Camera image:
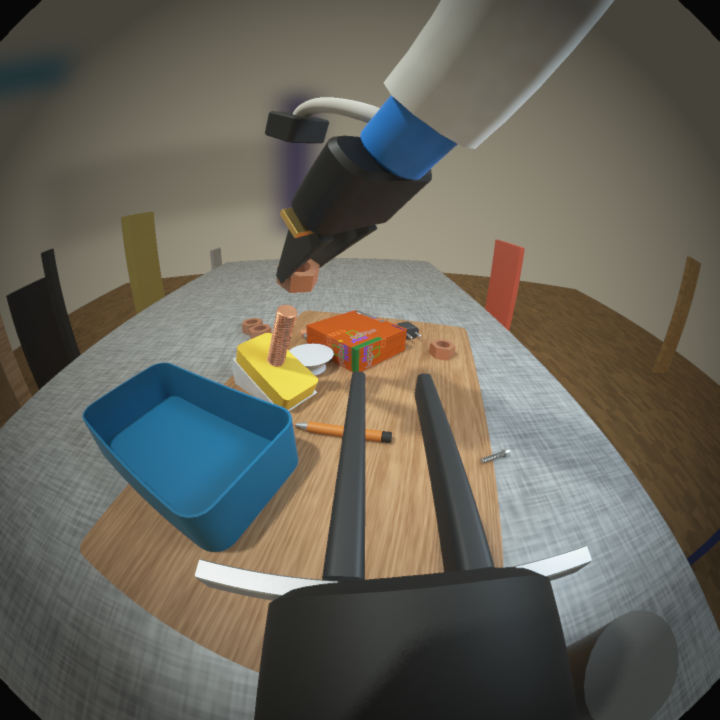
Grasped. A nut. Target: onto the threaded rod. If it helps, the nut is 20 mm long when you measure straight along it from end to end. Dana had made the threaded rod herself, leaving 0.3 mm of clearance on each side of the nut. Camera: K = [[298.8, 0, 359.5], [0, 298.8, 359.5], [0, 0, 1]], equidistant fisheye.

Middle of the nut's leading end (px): (297, 281)
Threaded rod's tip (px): (287, 310)
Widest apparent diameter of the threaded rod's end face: 19 px
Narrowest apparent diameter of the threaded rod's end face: 11 px
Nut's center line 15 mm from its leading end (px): (298, 269)
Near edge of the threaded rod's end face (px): (286, 316)
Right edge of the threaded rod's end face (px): (296, 312)
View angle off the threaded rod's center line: 53.7°
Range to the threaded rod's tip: 34.0 cm
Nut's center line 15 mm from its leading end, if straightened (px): (300, 269)
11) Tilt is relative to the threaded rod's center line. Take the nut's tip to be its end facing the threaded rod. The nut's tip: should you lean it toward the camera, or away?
toward
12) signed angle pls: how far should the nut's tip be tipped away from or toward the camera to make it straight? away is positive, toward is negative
-4.9°
